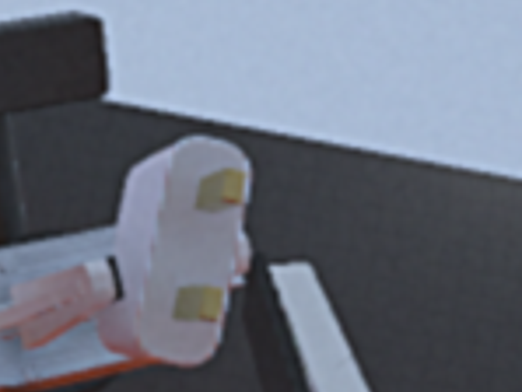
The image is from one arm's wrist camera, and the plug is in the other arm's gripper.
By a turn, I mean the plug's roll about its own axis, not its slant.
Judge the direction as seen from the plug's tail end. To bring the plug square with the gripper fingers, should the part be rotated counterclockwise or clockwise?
Clockwise

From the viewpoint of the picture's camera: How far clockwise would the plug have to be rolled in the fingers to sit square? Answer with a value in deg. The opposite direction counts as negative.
-24.6

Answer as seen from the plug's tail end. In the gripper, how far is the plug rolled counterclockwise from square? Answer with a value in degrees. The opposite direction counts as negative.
24.6
